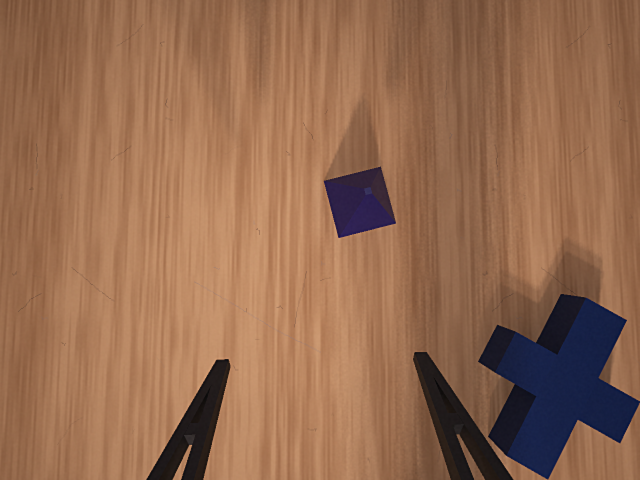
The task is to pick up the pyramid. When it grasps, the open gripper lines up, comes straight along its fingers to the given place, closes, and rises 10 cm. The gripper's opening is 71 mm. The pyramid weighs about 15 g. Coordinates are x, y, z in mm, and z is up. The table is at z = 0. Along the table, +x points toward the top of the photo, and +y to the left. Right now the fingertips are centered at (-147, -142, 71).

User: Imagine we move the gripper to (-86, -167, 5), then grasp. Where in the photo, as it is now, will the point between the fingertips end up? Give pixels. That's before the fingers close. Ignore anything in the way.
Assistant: (362, 223)

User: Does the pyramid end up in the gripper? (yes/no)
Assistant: no

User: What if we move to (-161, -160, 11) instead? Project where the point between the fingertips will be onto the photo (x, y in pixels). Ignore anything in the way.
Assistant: (352, 350)

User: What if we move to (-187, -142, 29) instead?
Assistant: (321, 411)

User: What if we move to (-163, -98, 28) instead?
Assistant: (236, 364)

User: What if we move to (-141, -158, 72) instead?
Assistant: (365, 346)
